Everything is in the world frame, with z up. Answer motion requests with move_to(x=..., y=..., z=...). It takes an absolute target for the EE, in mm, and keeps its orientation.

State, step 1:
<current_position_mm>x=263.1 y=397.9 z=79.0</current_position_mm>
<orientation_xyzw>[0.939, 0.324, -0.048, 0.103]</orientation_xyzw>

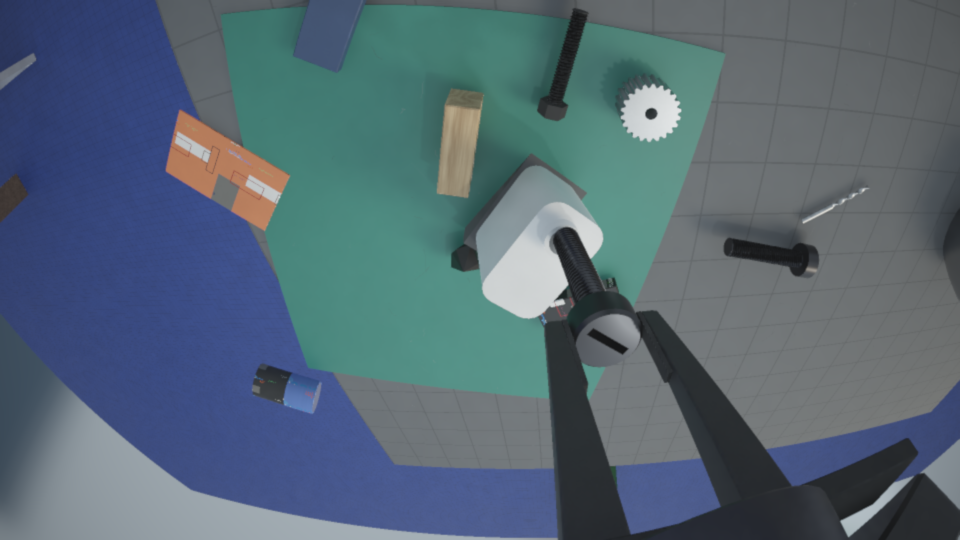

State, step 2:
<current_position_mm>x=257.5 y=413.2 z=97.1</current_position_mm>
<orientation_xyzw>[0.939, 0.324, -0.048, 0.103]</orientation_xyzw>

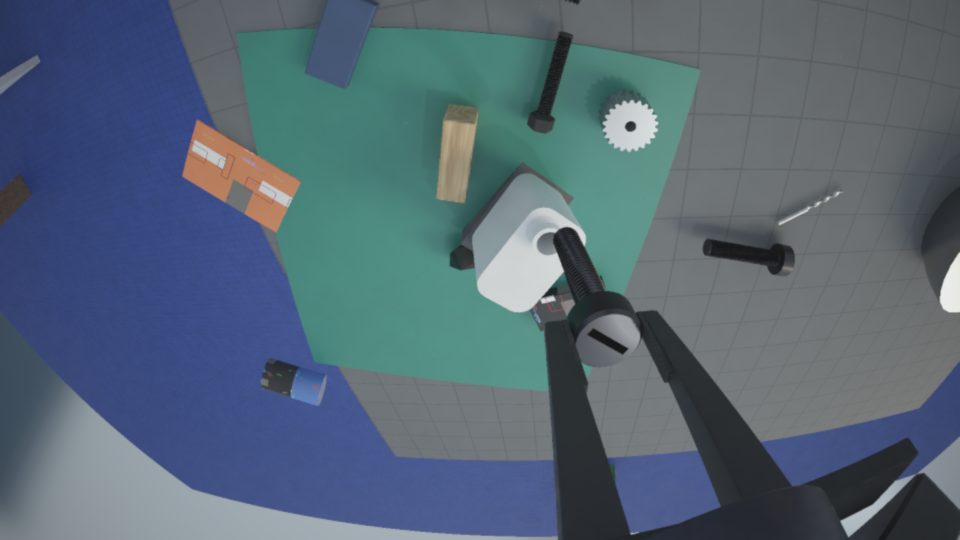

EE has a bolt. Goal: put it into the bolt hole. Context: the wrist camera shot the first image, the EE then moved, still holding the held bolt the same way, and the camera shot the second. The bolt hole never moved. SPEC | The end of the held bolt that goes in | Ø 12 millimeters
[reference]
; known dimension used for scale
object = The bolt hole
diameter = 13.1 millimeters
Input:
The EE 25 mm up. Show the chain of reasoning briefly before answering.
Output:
Now at x=257.5 y=413.2 z=97.1
Move by x=0.0 y=0.0 z=25.0
x: 257.5 + 0.0 = 257.5
y: 413.2 + 0.0 = 413.2
z: 97.1 + 25.0 = 122.1
=> move_to(x=257.5, y=413.2, z=122.1)
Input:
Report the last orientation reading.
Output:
[0.939, 0.324, -0.048, 0.103]
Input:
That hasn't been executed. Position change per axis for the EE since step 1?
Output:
x=-5.6 y=15.3 z=18.1
